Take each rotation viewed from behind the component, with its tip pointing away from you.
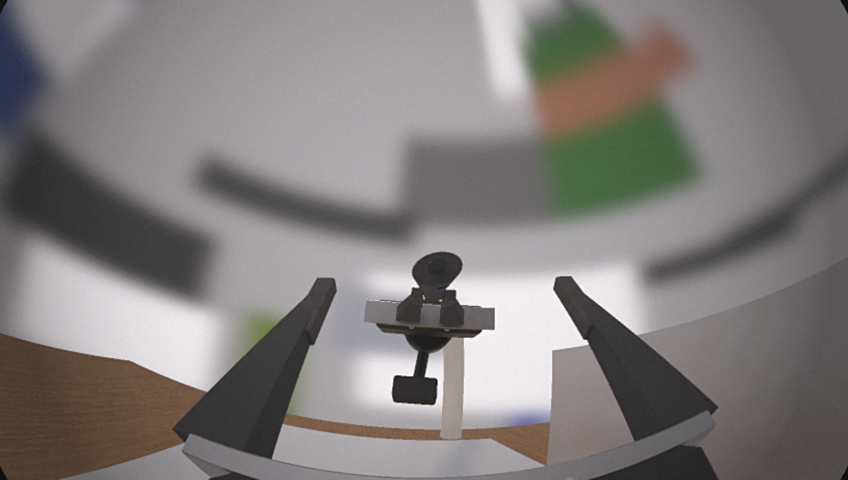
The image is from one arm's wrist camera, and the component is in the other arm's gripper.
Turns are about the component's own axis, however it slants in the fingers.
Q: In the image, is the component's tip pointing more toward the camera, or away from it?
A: Toward
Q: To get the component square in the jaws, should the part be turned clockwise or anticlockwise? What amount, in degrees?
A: Anticlockwise, 20°
